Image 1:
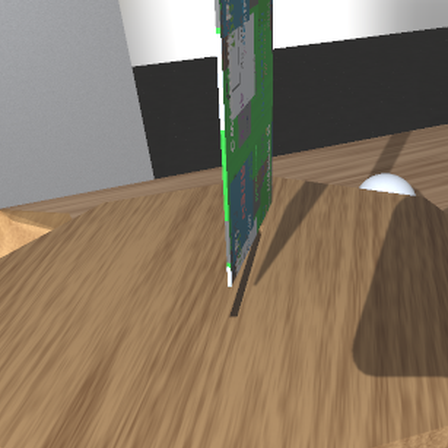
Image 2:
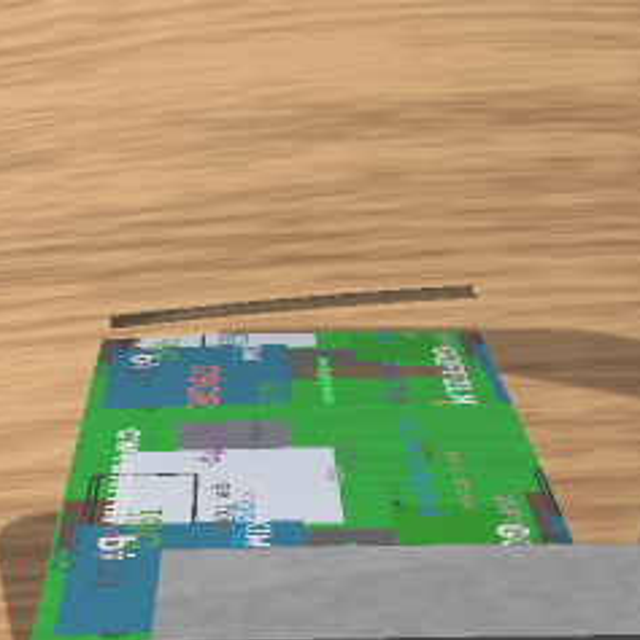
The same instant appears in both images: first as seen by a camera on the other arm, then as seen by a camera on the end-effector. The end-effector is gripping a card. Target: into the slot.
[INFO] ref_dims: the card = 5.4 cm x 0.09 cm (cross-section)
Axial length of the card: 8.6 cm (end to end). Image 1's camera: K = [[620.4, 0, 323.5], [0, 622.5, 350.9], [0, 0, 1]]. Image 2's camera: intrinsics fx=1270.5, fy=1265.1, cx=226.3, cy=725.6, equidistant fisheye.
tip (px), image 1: (253, 239)
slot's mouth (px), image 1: (248, 265)
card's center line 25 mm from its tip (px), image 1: (251, 149)
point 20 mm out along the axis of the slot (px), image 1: (240, 199)
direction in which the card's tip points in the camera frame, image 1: [-0.05, 0.81, 0.59]
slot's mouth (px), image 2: (294, 304)
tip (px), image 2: (291, 335)
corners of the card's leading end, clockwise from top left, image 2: (111, 338), (469, 332), (468, 337), (112, 344)
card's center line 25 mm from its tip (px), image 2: (299, 406)
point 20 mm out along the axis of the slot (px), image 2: (300, 342)
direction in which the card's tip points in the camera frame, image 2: [0.00, -0.63, 0.78]
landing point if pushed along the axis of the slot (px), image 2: (289, 319)
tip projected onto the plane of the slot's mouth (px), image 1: (256, 267)
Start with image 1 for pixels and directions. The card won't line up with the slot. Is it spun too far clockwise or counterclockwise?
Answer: It's spun 4.2° too far clockwise.
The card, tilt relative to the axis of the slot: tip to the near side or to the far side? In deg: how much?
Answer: far side, 1.0°
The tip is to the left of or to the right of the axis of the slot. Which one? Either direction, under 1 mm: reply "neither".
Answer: right
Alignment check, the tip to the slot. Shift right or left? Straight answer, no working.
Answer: left
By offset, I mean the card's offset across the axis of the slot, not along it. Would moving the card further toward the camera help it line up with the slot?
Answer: No
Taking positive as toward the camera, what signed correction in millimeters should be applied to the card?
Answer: -1.5 mm
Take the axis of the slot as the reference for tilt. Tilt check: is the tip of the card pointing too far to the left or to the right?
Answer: left
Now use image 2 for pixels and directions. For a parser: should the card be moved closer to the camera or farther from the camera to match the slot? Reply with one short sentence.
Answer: It should be moved closer to the camera.
